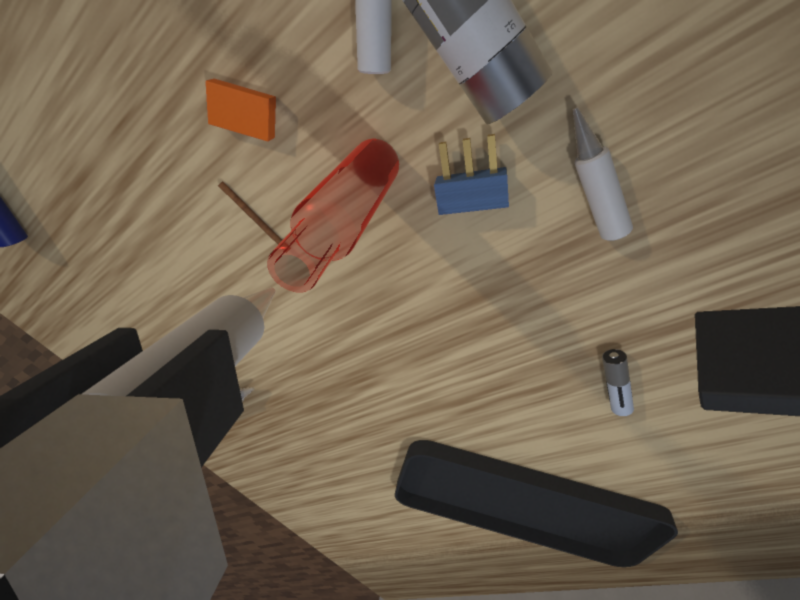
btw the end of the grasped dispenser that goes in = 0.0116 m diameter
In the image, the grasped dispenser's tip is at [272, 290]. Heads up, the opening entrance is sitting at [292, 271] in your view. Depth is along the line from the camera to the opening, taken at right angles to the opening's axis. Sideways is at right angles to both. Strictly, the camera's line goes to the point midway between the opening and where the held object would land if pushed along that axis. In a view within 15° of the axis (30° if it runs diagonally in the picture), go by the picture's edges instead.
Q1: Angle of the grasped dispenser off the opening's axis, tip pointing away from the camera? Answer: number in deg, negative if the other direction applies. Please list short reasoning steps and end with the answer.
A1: If it were straight, the grasped dispenser would be seen about 44° from end-on
It's seen about 32° from end-on
Its tail end leans 44 - 32 = 12° toward the camera, so its tip points away from the camera
=> 12
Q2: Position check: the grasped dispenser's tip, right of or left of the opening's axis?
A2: left
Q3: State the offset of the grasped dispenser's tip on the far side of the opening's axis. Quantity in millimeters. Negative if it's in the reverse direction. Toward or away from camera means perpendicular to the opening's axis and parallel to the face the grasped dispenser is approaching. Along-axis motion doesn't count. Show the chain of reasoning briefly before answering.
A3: Tip at [272, 290], opening at [292, 271]
Gap along the axis ≈ 4.6 mm
Pushed straight in, it lands at [278, 283]
Its miss has a component of 17.8 px away from the camera
Scale that way ≈ 2.29 px/mm
Offset = 17.8 / 2.29 = 7.8 mm
=> 7.8
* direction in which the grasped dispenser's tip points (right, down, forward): [0.11, -0.37, 0.92]
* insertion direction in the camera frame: [0.19, -0.57, 0.80]
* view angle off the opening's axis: 41 degrees
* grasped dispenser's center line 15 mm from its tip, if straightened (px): [249, 319]
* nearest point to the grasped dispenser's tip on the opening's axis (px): [286, 278]
